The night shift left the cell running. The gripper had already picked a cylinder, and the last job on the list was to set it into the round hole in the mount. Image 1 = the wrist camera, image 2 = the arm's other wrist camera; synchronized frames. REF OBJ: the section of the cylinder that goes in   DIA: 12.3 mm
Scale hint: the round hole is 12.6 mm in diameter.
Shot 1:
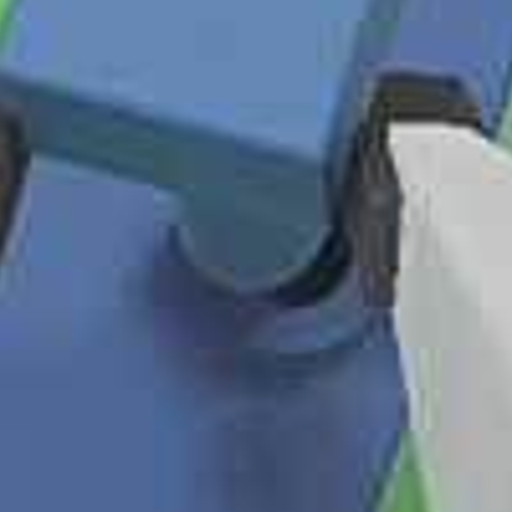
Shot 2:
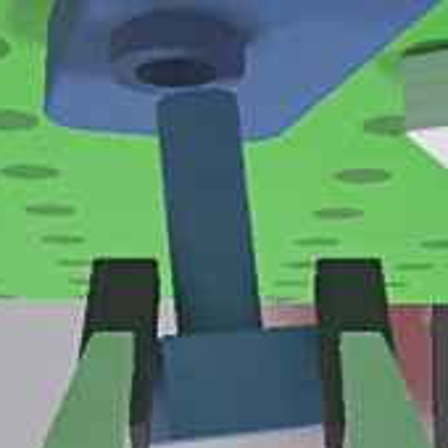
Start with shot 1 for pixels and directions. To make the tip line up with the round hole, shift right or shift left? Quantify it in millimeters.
right, 3.0 mm

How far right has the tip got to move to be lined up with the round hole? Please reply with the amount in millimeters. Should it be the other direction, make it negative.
3.0

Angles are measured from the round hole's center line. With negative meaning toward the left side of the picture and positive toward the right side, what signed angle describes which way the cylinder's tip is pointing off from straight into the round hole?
+6°

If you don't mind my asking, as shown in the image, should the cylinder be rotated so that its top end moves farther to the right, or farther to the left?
Its top end should move 6° farther to the right.
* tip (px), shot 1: (252, 222)
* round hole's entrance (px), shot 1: (284, 241)
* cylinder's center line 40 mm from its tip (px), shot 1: (215, 19)
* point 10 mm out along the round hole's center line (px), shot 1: (291, 202)
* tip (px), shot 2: (196, 102)
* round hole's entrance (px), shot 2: (176, 73)
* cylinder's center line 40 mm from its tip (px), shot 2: (224, 373)
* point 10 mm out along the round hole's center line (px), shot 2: (174, 137)
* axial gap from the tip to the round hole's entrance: 4.5 mm
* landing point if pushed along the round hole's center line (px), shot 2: (196, 73)
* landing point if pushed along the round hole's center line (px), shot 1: (249, 239)
